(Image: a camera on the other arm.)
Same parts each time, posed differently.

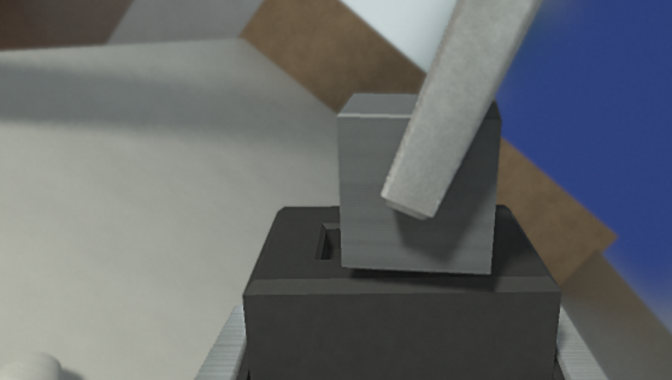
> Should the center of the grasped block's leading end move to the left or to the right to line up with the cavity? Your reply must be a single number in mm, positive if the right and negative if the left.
-6
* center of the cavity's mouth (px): (387, 239)

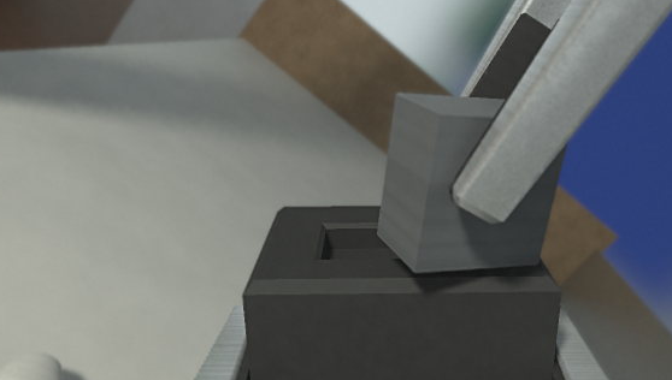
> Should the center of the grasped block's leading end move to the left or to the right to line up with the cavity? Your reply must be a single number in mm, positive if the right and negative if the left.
-13
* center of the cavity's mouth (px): (387, 239)

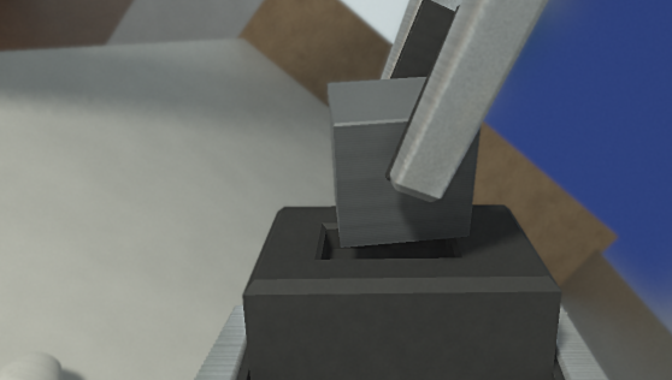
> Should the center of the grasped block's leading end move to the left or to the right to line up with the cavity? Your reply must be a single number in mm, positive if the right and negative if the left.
-2
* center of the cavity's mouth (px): (387, 239)

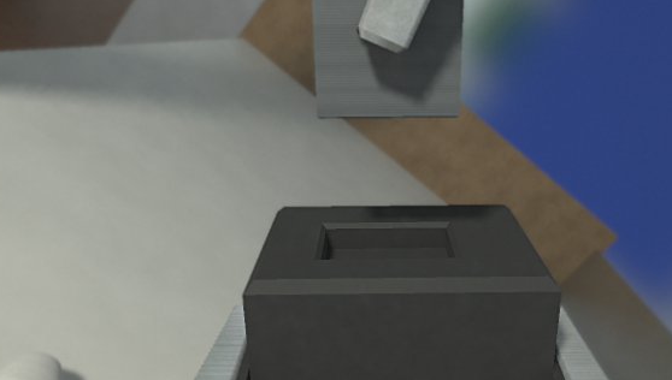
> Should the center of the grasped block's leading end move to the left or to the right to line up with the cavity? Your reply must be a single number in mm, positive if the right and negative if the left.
0
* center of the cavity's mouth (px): (387, 239)

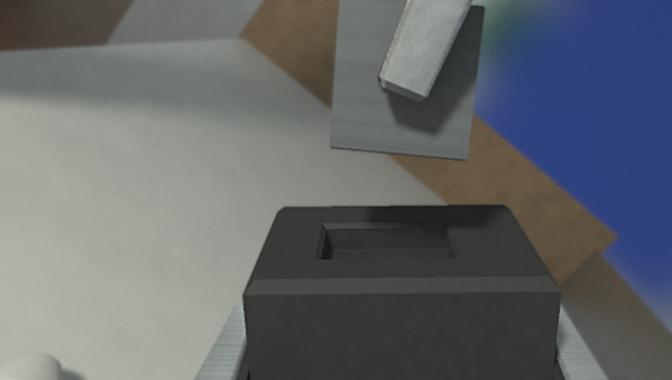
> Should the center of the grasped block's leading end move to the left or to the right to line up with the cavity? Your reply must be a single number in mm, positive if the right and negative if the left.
-2
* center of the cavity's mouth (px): (387, 239)

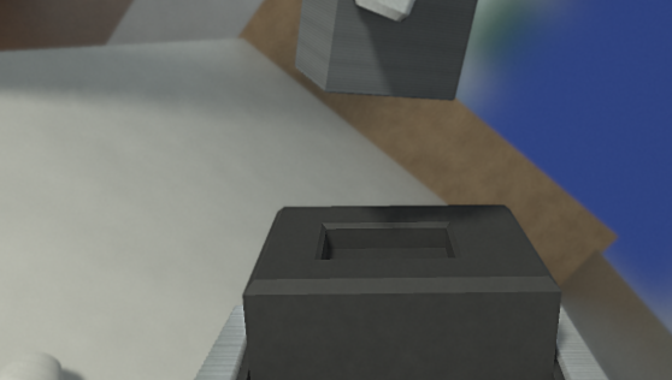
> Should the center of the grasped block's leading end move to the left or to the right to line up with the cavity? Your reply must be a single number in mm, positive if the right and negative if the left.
2
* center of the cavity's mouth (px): (387, 239)

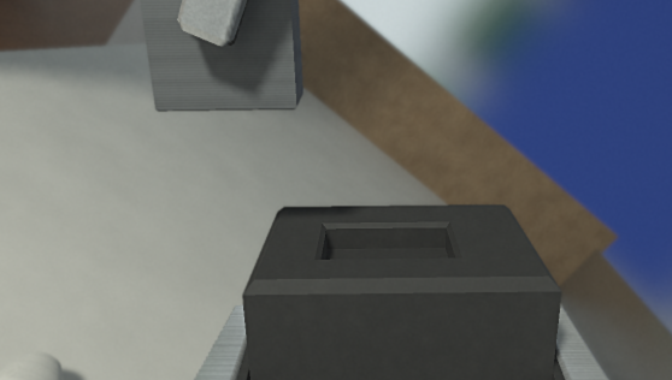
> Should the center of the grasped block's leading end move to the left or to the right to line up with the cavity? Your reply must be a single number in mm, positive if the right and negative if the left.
28
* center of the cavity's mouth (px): (387, 239)

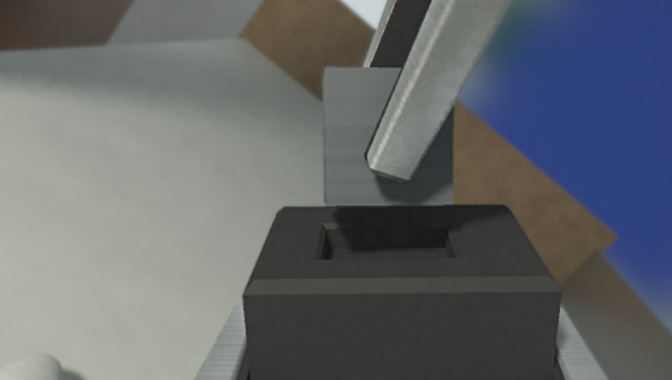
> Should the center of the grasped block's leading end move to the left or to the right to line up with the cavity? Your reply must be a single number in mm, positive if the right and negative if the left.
0
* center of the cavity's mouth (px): (387, 239)
